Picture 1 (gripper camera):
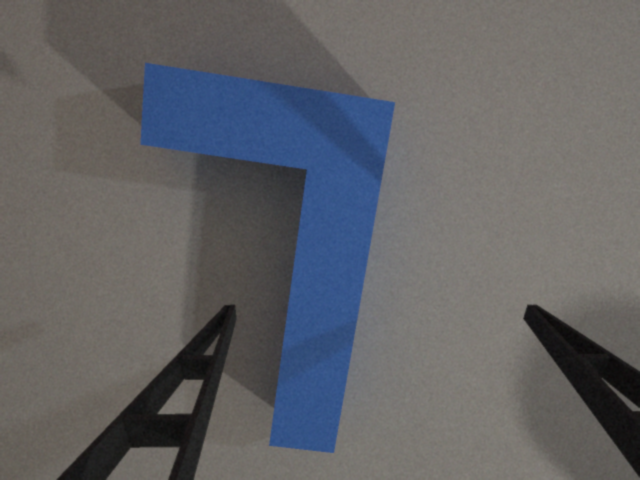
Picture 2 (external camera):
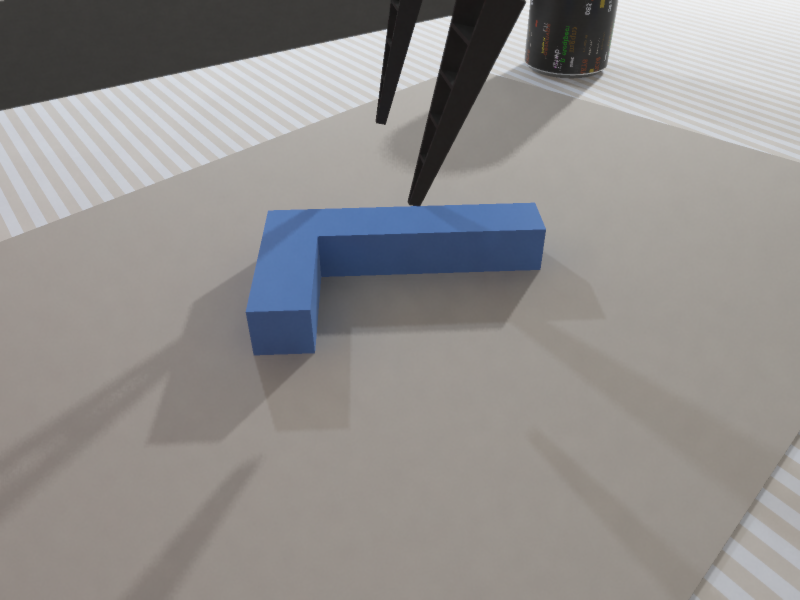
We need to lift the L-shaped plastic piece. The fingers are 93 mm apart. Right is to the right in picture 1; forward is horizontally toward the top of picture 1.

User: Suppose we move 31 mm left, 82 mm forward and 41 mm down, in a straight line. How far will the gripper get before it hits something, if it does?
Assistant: About 62 mm
